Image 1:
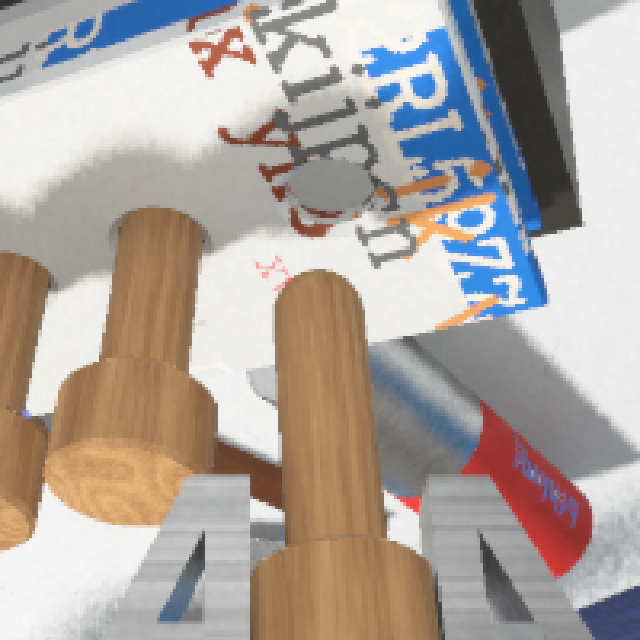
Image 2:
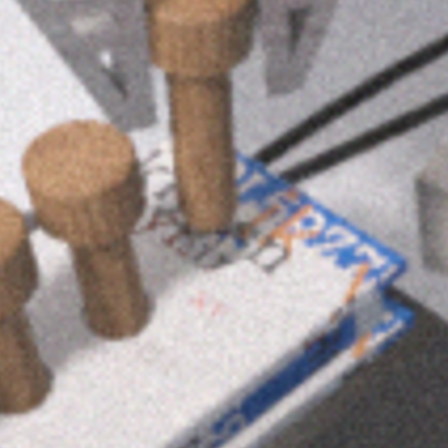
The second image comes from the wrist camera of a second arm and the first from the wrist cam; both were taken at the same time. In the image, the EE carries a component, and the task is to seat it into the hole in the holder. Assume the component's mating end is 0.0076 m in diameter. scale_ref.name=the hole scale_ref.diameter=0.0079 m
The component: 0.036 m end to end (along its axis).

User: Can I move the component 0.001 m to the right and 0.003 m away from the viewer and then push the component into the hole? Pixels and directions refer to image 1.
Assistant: No. That move goes the wrong way. Tilt the component's back end 5° to the left, pivoting on its leading end. Shift the component 0.001 m to the right and 0.003 m toward the viewer. Then guide it straight in.
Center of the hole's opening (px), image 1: [330, 199]
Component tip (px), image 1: [315, 280]
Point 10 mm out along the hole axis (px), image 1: [327, 288]
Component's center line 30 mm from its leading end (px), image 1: [341, 603]
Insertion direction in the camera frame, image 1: [0.06, -0.84, 0.54]
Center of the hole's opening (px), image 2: [215, 242]
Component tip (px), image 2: [209, 223]
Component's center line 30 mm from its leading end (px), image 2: [194, 27]
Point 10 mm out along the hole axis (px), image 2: [203, 184]
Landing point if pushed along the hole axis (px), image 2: [216, 260]
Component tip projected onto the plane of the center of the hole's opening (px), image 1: [318, 224]
